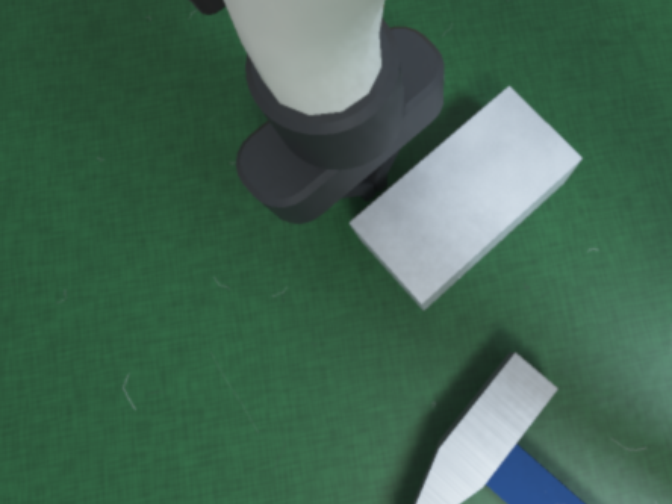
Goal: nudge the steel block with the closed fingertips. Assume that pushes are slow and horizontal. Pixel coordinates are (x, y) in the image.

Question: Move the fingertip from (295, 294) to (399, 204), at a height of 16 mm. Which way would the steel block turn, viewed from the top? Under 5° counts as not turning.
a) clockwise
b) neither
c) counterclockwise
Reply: a
